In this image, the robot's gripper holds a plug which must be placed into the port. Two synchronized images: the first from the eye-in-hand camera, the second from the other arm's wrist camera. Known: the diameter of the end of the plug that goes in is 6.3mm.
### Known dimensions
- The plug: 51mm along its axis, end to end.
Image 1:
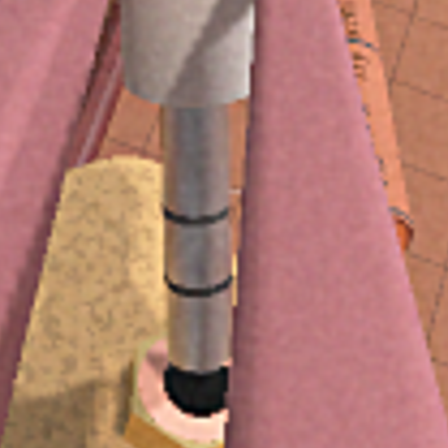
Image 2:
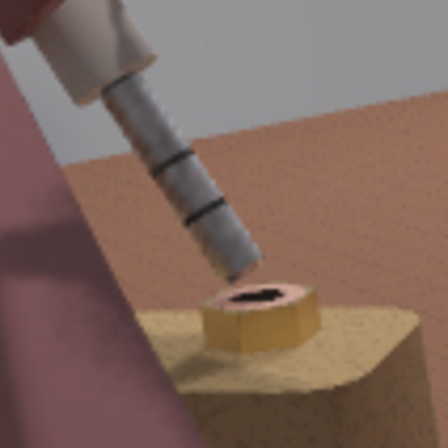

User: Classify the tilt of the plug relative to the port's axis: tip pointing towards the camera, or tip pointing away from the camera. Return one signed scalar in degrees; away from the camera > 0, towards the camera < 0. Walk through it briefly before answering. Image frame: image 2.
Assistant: If it were straight, the plug would be seen about 77° from end-on
It's seen about 90° from end-on
Its top leans 90 - 77 = 13° away from the camera, so its tip points towards the camera
So: -13

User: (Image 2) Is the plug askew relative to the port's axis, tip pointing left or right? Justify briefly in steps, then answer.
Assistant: Tip at (246, 275)
30 mm back along its center line: (117, 81)
If it were straight, that would be at (208, 44)
The difference has a component of 97.8 px left
At about 7.91 px/mm, that's 97.8 / 7.91 = 12.4 mm
Its top leans asin(12.4 / 30) = 24° that way, so its tip points right
So: Right
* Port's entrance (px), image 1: (198, 384)
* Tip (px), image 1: (200, 360)
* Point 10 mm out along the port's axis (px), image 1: (219, 329)
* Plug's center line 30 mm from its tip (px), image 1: (193, 76)
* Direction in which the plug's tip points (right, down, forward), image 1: [0.00, 0.94, 0.35]
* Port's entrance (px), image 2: (257, 297)
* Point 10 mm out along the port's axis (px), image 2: (244, 220)
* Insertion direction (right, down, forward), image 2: [0.18, 0.98, 0.06]
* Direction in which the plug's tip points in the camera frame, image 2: [0.51, 0.83, -0.23]
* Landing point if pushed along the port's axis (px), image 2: (250, 297)
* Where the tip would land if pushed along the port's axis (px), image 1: (194, 375)

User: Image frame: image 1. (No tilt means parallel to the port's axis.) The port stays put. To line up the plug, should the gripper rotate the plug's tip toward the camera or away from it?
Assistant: Rotate the tip 20° away from the camera.
